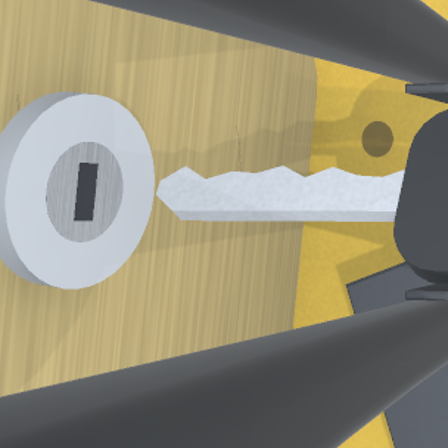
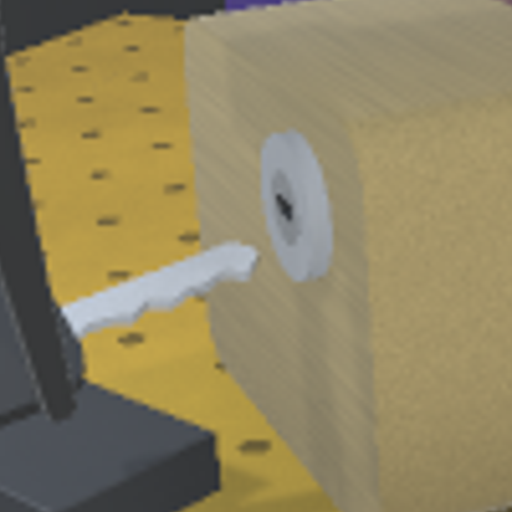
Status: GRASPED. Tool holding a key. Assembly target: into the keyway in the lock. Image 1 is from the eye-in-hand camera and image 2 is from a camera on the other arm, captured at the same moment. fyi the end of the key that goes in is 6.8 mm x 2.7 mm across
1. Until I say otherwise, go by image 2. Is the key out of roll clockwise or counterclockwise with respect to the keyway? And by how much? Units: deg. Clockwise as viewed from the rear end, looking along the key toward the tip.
30 degrees clockwise
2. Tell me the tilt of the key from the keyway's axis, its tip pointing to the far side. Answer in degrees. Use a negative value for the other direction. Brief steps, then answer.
If it were straight, the key would be seen about 74° from end-on
It's seen about 71° from end-on
Its rear end leans 74 - 71 = 3° to the near side, so its tip points to the far side
Answer: +3
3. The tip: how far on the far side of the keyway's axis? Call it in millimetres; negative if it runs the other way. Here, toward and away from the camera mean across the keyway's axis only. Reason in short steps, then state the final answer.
Image 2: tip at (254, 255), keyway at (285, 208)
Image 1: tip at (163, 192), keyway at (86, 192)
Let g be the gap along the axis, d the offset away from image 2's camera, and s the offset downward in image 2
s ≈ 6.7 mm
In image 2 it looks 6.4 mm out along the axis: 0.96 g + 0.29 d = 6.4
In image 1 it looks -1.4 mm across the axis (down is positive): 0.89 d - 0.46 s = -1.4
Solving: g = 6.1 mm, d = 1.9 mm
Answer: +1.9
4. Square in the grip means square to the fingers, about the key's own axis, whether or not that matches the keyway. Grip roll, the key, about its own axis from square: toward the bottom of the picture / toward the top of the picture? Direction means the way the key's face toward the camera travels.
Down
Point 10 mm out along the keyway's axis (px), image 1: (148, 201)
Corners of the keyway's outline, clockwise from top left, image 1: (79, 162), (98, 163), (92, 220), (73, 221)
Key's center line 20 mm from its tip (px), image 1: (304, 192)
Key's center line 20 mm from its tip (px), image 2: (145, 298)
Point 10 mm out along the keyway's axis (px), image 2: (227, 219)
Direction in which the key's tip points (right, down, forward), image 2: [0.88, -0.33, 0.34]
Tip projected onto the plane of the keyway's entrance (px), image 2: (289, 248)
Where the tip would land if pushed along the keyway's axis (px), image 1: (126, 187)
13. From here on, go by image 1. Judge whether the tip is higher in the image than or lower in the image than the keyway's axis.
Higher
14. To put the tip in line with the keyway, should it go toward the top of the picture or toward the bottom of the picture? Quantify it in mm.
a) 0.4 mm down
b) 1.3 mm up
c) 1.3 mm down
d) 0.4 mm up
c
